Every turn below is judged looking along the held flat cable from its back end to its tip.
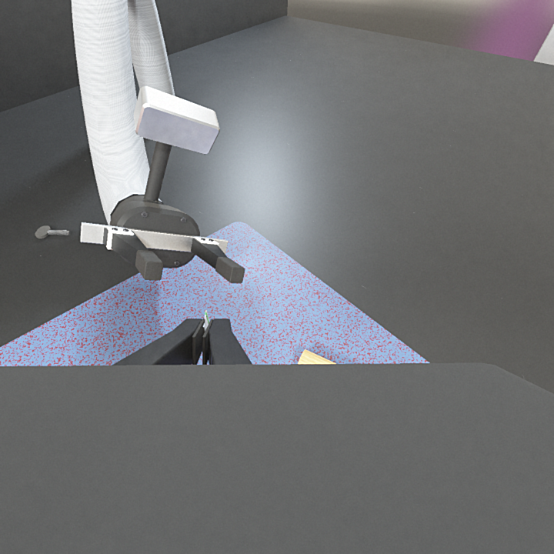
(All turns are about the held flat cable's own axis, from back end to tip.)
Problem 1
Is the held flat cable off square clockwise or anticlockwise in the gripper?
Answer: anticlockwise

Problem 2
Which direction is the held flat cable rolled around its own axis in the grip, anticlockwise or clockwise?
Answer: anticlockwise
